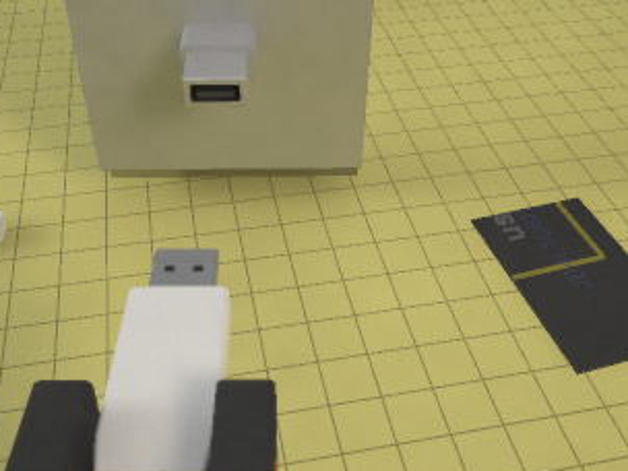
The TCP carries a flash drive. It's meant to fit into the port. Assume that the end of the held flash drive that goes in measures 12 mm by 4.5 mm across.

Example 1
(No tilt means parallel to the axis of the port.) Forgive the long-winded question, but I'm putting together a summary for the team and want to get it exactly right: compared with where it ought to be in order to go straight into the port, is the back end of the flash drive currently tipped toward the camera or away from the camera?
Toward
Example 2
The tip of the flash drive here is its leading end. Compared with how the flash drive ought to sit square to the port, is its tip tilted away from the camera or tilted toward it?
Away from the camera
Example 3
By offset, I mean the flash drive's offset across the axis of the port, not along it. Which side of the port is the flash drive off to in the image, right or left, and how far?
Left, 1.6 mm
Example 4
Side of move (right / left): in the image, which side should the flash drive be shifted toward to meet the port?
Right
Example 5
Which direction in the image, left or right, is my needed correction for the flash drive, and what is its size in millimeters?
Right, 1.6 mm
